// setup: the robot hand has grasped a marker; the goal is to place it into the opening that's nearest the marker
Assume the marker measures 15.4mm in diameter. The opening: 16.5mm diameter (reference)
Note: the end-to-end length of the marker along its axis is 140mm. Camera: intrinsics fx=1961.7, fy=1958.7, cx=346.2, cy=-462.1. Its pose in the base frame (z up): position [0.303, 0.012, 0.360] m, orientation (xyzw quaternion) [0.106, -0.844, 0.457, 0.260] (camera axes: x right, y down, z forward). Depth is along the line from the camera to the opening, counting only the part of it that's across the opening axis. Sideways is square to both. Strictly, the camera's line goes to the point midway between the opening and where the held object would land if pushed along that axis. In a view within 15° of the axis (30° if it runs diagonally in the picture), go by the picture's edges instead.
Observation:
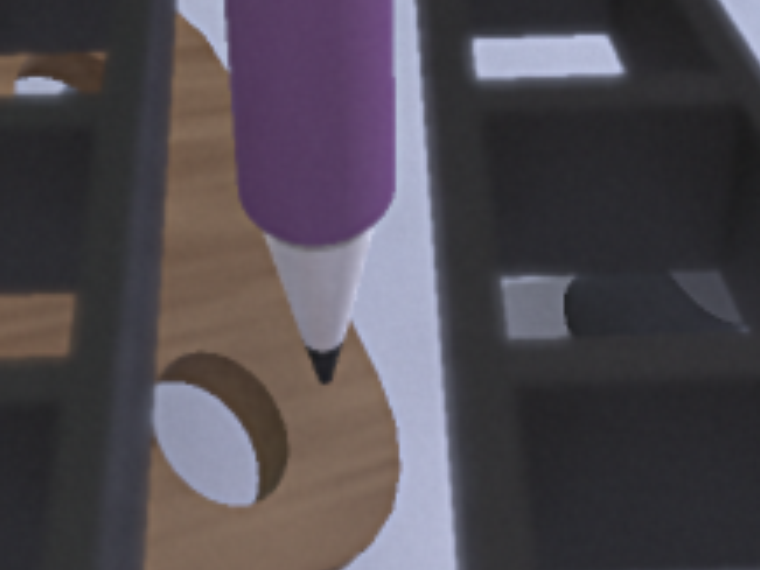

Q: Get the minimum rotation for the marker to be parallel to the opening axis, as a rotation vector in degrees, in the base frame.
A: [-4, -33, 0]

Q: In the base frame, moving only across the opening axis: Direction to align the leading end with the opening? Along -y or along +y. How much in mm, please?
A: +y, 3.1 mm

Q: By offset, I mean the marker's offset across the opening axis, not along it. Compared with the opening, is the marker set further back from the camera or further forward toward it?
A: Further back

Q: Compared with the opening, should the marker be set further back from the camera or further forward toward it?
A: Further forward

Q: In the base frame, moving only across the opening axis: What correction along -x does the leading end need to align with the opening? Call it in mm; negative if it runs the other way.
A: -7.8

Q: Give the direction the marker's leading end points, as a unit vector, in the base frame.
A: [-0.55, 0.06, -0.83]
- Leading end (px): (325, 377)
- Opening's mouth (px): (220, 426)
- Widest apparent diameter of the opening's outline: 165 px
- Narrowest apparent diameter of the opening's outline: 121 px
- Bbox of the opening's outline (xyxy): [151, 352, 288, 505]
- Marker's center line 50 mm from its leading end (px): (310, 29)
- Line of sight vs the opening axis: 43°
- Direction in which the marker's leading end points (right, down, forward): [0.02, 0.86, 0.51]
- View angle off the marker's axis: 36°
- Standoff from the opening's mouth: 8.2 mm
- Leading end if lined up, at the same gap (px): (261, 385)
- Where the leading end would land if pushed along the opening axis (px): (284, 418)
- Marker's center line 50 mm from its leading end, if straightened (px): (609, 96)
